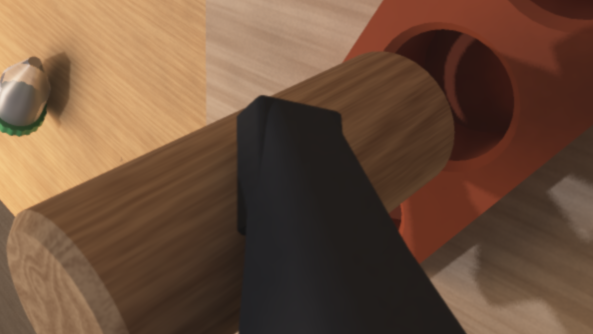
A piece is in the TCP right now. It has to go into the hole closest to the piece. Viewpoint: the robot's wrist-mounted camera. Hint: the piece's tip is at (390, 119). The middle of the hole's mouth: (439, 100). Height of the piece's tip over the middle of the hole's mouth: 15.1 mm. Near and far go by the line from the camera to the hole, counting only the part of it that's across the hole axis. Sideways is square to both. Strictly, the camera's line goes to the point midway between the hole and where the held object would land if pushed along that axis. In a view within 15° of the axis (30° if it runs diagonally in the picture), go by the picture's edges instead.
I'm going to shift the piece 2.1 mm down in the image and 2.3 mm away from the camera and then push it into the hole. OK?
Not yet. That move goes the wrong way. Move the piece 2.1 mm down in the image and 2.3 mm toward the camera. Then push it straight in.

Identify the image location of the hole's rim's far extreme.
(391, 129)

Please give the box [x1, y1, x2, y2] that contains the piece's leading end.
[340, 58, 449, 175]

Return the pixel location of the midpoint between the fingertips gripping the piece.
(231, 158)

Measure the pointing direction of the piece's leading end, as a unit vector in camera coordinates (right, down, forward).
[0.70, -0.38, 0.60]

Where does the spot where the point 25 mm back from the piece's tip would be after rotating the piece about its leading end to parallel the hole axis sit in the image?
(318, 163)

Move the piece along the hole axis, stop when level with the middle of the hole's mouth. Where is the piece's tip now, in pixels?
(426, 97)

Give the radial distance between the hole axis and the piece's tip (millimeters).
3.1
